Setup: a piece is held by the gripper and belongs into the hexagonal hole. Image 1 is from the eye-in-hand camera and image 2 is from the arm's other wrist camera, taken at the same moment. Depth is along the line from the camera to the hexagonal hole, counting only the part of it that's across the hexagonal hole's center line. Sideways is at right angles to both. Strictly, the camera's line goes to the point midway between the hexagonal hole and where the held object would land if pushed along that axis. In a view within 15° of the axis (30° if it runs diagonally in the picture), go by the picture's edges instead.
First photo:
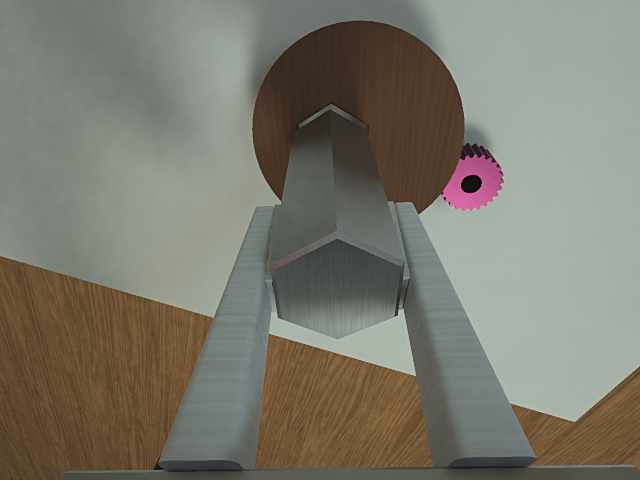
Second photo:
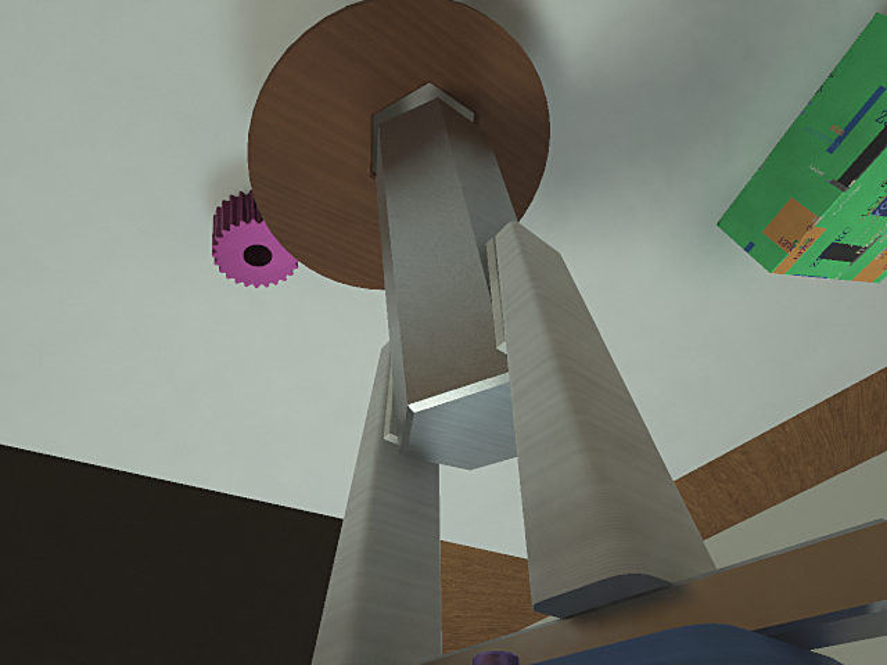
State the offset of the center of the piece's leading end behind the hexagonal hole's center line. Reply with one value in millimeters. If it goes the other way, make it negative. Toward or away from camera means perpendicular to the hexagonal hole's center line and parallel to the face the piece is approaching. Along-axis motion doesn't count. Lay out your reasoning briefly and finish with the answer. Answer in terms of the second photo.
The second photo: tip at [429, 155], hexagonal hole at [424, 146]
The first photo: tip at [330, 149], hexagonal hole at [332, 145]
Let g be the gap along the axis, d the offset away from the second photo's camera, and s the offset to the right in the second photo
s ≈ 0.0 mm
In the second photo it looks 3.0 mm out along the axis: 0.5 g + 0.87 d = 3.0
In the first photo it looks 2.0 mm out along the axis: 0.31 g - 0.95 d - 0.06 s = 2.0
Solving: g = 6.2 mm, d = -0.1 mm
=> -0.1
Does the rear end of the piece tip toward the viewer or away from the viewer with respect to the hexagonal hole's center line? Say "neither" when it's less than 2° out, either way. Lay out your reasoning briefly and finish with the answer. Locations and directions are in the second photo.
If it were straight, the piece would be seen about 31° from end-on
It's seen about 32° from end-on
Its rear end leans 32 - 31 = 1° away from the viewer, so its tip points toward the viewer
=> neither
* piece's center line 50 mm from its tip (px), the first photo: [332, 199]
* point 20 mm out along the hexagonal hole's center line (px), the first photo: [326, 158]
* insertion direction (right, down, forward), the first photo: [0.15, -0.53, 0.84]
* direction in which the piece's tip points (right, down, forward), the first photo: [0.00, -0.59, 0.81]
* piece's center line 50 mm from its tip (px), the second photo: [451, 259]
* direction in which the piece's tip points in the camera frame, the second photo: [-0.13, -0.78, 0.61]
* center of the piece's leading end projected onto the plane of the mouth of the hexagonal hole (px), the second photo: [424, 146]
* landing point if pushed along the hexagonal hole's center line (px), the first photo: [332, 145]
